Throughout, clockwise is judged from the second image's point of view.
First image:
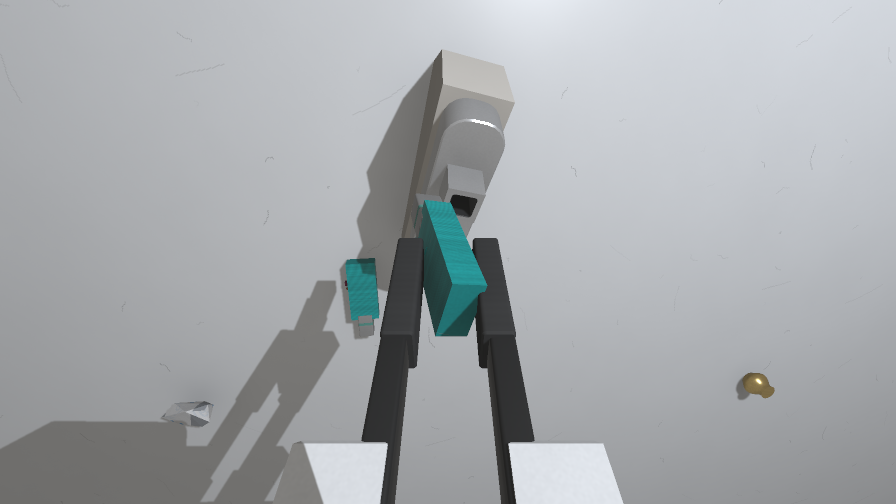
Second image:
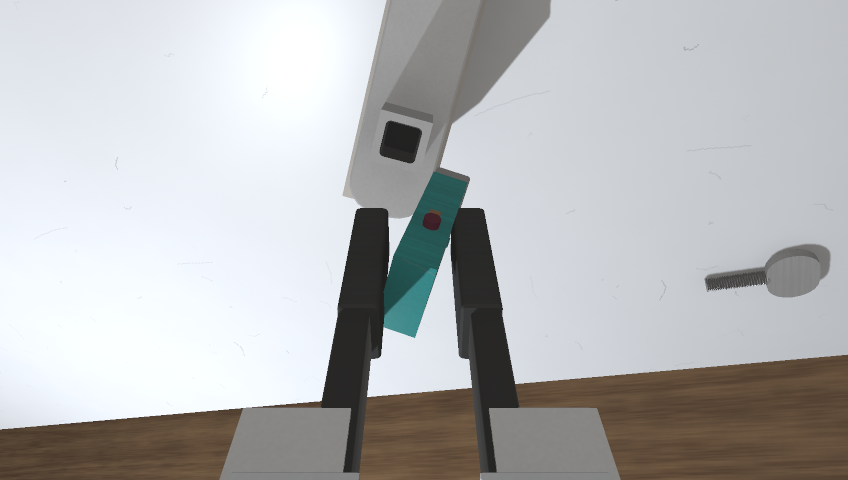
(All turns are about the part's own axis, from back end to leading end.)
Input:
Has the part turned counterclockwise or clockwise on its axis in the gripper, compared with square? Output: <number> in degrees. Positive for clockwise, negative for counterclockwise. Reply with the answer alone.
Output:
+14
